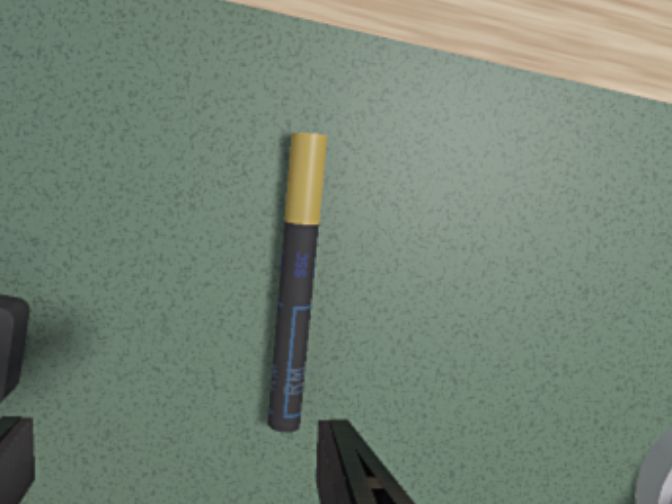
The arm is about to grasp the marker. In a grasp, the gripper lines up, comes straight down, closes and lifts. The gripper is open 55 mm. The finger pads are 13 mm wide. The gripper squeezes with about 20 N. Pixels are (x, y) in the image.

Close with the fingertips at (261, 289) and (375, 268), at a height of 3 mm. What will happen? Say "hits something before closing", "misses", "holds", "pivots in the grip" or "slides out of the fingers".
holds
